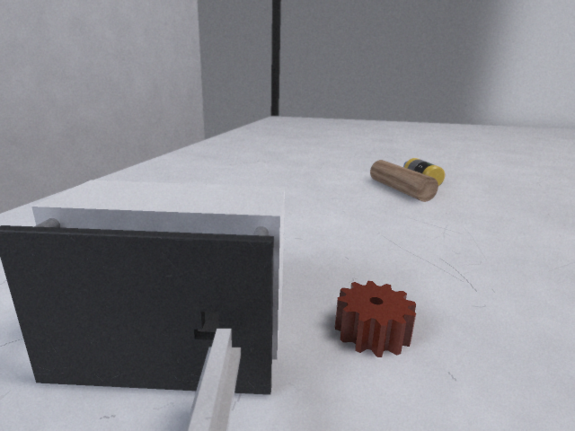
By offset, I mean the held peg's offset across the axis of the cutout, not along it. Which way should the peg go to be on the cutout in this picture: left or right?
left
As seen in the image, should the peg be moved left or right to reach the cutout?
Left
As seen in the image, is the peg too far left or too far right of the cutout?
Too far right
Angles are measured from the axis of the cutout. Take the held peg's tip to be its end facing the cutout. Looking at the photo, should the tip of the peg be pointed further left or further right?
It should be pointed further right.
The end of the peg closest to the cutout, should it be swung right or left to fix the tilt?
It should be swung right.
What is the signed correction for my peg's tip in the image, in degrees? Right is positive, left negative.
2.3°
